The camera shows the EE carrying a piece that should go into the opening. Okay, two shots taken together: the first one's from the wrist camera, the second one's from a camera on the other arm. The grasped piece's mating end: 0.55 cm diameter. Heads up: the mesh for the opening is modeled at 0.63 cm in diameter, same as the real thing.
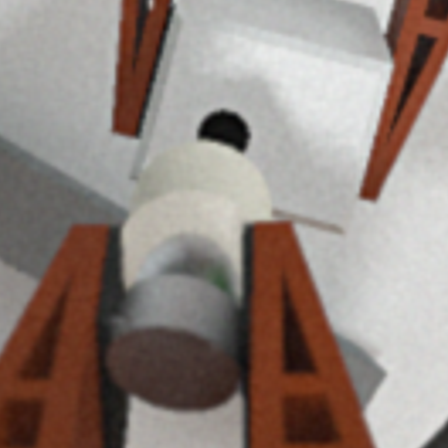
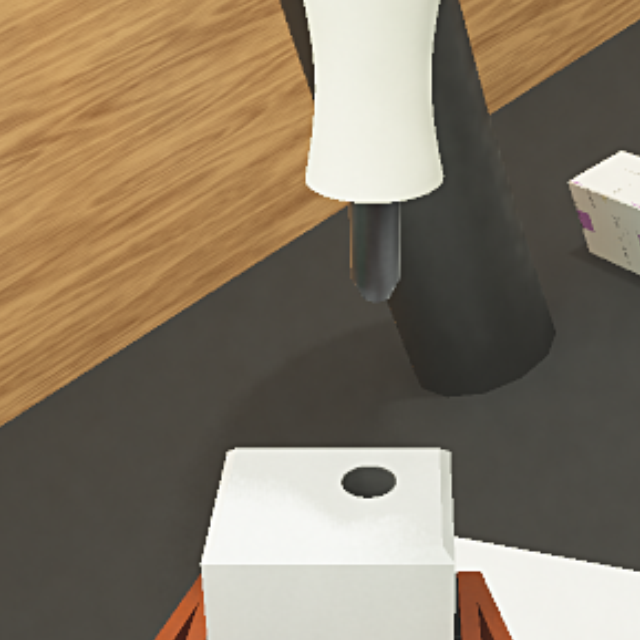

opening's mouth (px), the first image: (223, 136)
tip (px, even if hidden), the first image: (206, 181)
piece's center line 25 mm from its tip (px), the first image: (195, 239)
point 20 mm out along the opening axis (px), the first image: (218, 172)
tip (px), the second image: (376, 295)
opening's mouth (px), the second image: (369, 481)
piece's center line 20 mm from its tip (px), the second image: (373, 122)
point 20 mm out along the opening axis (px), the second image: (366, 331)
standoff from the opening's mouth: 24 mm
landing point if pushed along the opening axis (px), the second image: (378, 480)
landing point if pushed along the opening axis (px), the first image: (214, 135)
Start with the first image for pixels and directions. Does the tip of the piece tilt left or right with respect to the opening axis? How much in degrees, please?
0°
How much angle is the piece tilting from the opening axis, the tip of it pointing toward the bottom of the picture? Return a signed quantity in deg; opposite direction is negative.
0
